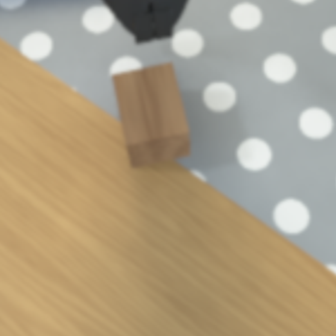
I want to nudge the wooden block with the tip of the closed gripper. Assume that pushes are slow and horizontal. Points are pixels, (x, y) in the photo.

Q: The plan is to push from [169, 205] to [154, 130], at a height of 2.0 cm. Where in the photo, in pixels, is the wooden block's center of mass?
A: [151, 115]

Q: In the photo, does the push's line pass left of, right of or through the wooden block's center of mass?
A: Through it

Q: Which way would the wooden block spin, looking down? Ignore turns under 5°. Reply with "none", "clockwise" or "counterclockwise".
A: none
